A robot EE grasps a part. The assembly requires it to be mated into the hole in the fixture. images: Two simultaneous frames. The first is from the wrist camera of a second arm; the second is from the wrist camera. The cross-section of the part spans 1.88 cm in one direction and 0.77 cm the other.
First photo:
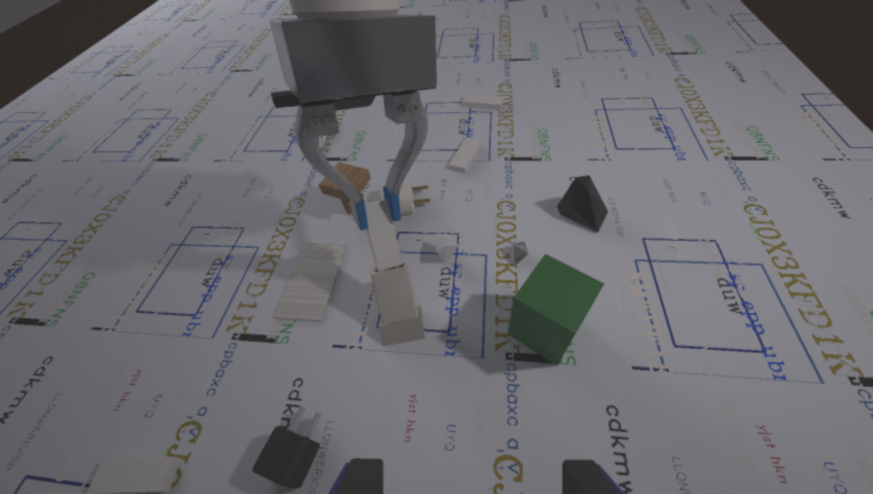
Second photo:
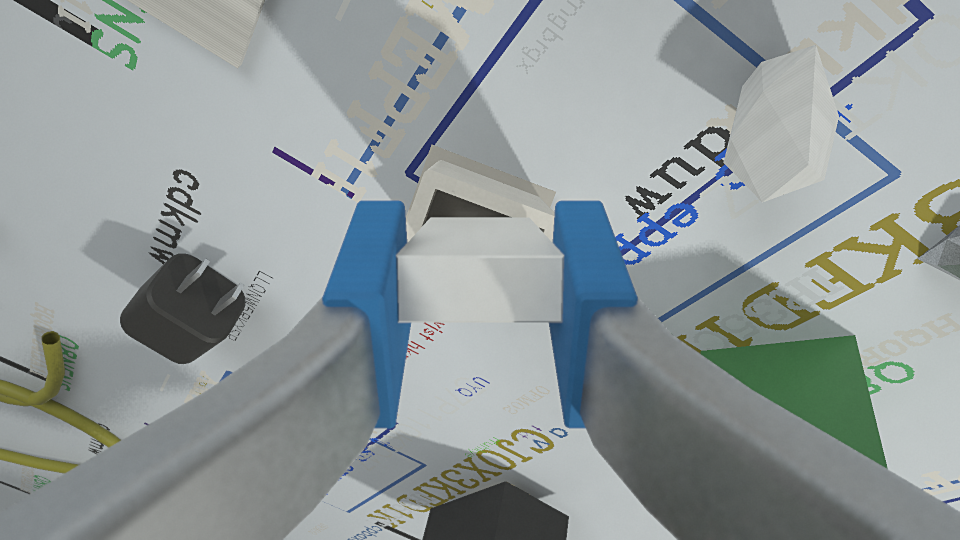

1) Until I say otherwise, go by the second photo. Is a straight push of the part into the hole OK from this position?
Not yet. Swing the part's tail end 3 degrees down in the image, pivoting on its tip. Twist it 21 degrees clockwise, as seen from its tail end. Then push it straight in.
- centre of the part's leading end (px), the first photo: (389, 266)
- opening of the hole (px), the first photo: (389, 267)
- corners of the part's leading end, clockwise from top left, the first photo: (376, 269), (399, 262), (402, 264), (378, 271)
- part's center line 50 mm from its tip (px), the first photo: (373, 202)
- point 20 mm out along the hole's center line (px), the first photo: (384, 242)
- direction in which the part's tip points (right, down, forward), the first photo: [0.19, 0.95, 0.25]
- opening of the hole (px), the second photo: (480, 236)
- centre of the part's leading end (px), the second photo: (480, 237)
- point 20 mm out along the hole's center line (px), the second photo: (481, 256)
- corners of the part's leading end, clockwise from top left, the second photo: (430, 217), (529, 217), (529, 257), (430, 257)
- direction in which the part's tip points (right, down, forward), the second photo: [0.00, -0.17, 0.99]
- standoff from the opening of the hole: 0.4 mm
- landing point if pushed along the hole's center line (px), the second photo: (479, 237)
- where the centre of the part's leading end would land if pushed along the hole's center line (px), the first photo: (389, 267)
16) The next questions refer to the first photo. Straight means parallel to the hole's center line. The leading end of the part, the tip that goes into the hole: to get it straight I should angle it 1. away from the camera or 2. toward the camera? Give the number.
1
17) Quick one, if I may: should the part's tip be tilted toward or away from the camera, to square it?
Away
